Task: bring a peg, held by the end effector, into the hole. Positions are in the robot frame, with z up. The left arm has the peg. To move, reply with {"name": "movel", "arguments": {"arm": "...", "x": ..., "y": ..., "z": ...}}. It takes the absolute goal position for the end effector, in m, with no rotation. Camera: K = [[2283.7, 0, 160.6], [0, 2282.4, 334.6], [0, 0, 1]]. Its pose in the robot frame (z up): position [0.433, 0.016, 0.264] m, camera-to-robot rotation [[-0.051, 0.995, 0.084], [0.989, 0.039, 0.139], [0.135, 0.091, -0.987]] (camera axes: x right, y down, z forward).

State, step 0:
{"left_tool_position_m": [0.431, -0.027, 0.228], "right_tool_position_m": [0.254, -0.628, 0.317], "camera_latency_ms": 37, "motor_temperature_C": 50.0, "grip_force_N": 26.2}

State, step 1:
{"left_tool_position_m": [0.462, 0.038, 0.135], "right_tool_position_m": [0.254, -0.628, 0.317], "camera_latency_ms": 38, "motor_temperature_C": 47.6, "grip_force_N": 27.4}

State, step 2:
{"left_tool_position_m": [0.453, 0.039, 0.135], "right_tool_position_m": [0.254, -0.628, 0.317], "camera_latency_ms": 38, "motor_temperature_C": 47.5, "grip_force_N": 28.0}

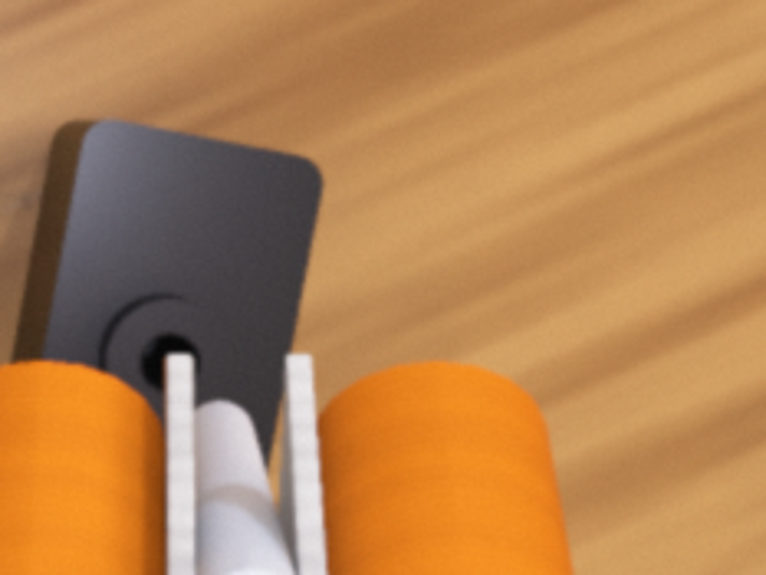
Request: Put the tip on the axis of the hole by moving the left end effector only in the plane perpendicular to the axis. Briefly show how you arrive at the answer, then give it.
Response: Now at [0.453, 0.039, 0.135]
Move by [0.000, 0.004, 0.000]
x: 0.453 + 0.000 = 0.453
y: 0.039 + 0.004 = 0.043
z: 0.135 + 0.000 = 0.135
Final answer: {"name": "movel", "arguments": {"arm": "left", "x": 0.453, "y": 0.043, "z": 0.135}}

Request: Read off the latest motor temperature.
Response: 47.5 C
